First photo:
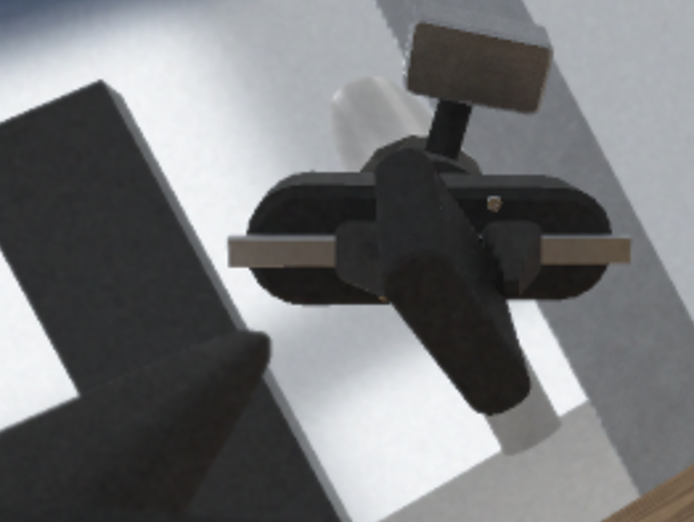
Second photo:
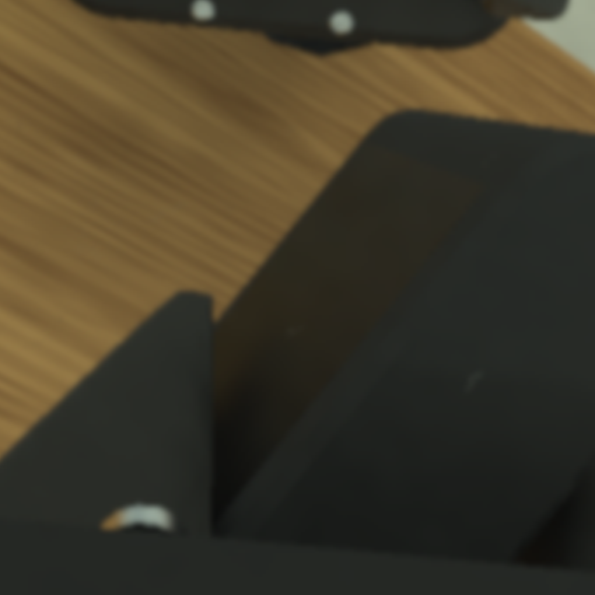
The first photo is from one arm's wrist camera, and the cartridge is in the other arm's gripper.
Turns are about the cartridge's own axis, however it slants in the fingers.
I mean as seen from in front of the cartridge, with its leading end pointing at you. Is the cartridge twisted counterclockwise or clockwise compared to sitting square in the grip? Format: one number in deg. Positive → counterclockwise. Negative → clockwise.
+31.8
